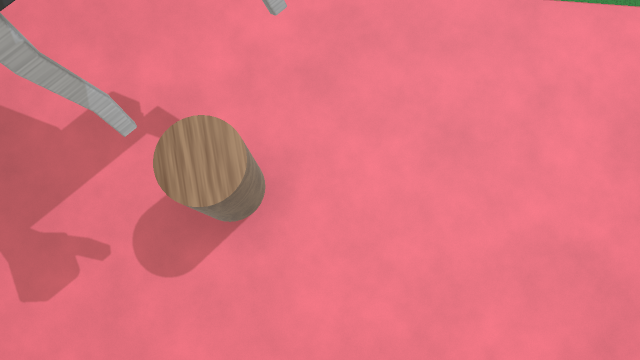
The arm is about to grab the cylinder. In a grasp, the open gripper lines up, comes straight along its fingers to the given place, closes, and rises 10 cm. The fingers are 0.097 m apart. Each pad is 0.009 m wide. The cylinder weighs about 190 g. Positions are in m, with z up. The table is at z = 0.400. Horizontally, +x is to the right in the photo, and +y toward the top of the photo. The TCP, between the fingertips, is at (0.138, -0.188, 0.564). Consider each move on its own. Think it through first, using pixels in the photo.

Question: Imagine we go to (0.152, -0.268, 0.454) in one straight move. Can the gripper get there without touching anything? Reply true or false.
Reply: Path of the gripper's tip: (205, 68) to (252, 226)
Height above the table: 0.164 m to 0.054 m
After 0.057 m, a finger hits the cylinder at (166, 193).
Answer: false

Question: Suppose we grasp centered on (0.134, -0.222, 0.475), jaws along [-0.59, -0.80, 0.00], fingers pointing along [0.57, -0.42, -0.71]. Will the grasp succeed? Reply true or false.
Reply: Open fingertips: (181, 214) and (265, 106)
Their height above the table: 0.075 m
Way in: clear.
The fingers overlap it by 0.048 m from their tips.
Width at the pads: 0.058 m
Once gripped, the pads press on it head-on.
Weight: about 190 g
Center of mass: (217, 175)
The pads can hold that.
Answer: true
